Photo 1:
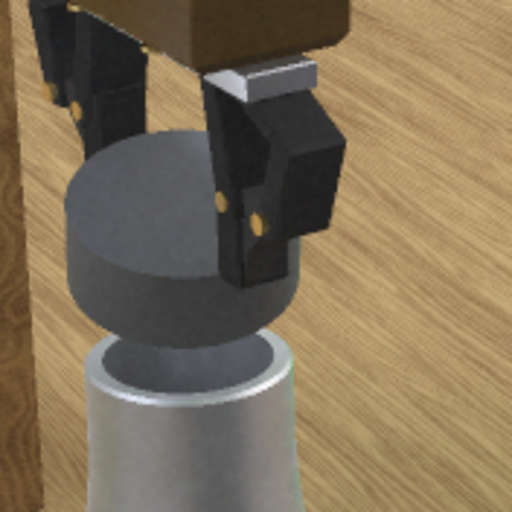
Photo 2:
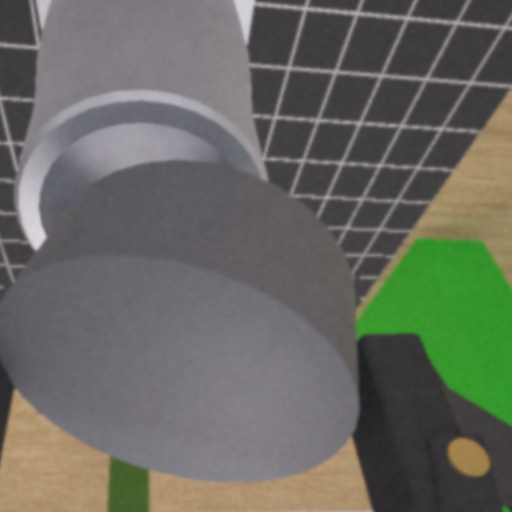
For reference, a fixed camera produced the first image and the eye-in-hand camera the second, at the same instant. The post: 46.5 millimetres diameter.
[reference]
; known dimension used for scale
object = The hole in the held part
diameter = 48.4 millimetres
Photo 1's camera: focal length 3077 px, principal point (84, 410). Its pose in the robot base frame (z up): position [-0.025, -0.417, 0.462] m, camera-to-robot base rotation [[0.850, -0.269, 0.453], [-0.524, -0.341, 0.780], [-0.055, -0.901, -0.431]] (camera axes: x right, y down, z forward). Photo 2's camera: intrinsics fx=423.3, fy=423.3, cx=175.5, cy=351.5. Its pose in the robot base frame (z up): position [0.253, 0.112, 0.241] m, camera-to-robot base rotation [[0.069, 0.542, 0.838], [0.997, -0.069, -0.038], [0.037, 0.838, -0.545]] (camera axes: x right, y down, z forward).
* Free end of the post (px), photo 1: (188, 356)
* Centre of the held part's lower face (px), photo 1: (182, 273)
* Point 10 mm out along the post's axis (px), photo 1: (186, 315)
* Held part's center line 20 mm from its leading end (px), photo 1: (183, 202)
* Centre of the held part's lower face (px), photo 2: (193, 305)
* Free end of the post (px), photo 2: (145, 225)
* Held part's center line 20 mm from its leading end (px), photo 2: (164, 401)
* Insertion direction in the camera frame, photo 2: [-0.04, -0.84, 0.54]
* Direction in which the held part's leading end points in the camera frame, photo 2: [0.23, -0.75, 0.61]
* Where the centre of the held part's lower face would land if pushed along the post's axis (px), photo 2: (188, 240)
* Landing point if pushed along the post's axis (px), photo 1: (185, 339)

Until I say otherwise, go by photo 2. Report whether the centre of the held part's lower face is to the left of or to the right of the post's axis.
Right

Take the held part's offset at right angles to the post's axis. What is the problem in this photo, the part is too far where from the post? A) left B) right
B

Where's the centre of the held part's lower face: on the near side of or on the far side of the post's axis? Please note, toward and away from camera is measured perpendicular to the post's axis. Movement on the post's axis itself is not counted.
Far side

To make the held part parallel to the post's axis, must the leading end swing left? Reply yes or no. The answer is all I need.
Yes

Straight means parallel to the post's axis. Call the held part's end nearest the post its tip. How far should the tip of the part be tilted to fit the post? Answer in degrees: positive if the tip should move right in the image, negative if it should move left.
-15.6°

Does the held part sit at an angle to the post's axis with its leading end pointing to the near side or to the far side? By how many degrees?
Far side, 6.4°

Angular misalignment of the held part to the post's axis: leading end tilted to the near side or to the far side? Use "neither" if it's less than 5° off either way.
Far side

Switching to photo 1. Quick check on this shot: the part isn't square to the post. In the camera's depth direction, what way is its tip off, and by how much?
Away from the camera, 16.7°
